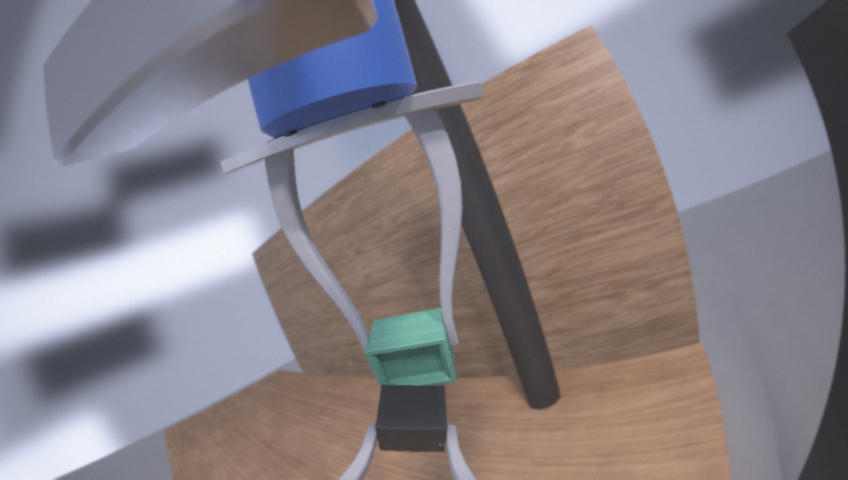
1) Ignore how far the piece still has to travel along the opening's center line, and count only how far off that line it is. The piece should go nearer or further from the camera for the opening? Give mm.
Nearer, 9.6 mm.
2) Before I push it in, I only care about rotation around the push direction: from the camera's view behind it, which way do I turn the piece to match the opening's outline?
Counterclockwise
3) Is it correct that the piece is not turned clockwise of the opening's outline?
No
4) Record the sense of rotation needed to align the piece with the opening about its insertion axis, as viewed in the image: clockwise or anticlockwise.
anticlockwise
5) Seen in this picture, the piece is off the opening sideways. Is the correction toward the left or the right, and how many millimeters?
Toward the left, 1.2 mm
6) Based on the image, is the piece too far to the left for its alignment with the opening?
No
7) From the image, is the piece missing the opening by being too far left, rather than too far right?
No
